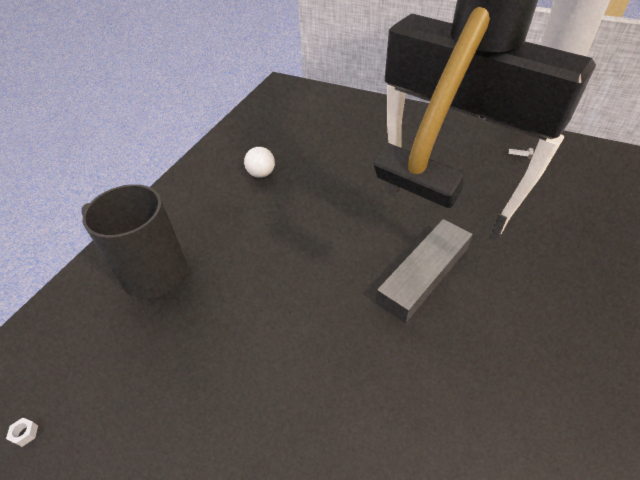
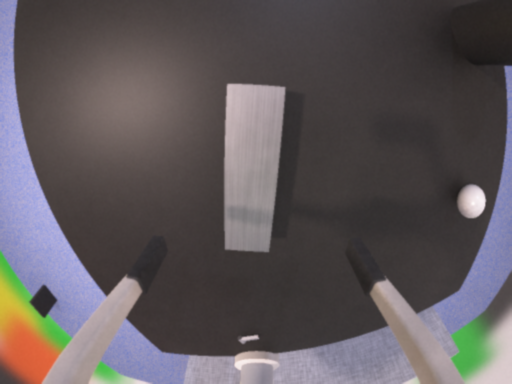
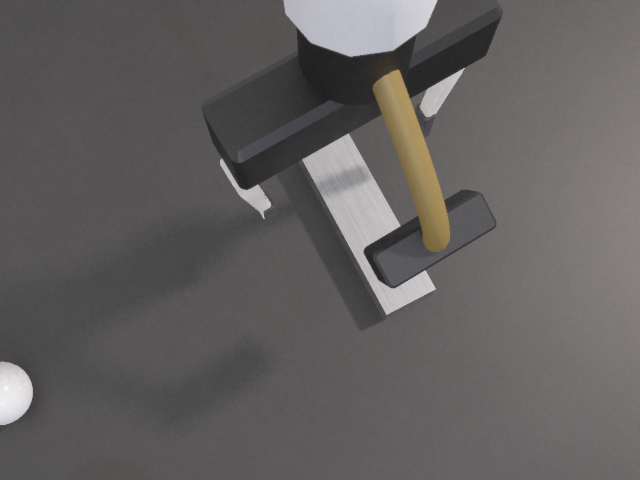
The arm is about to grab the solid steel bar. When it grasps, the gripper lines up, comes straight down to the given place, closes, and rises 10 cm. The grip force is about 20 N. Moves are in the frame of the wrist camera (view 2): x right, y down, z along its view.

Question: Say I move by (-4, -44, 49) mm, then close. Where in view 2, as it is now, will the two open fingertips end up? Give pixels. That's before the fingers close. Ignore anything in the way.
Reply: (185, 176) and (318, 177)

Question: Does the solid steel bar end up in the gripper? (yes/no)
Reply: yes

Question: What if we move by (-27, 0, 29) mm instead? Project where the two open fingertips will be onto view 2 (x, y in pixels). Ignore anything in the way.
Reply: (150, 233) and (294, 237)

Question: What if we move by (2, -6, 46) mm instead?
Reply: (191, 223) and (325, 224)
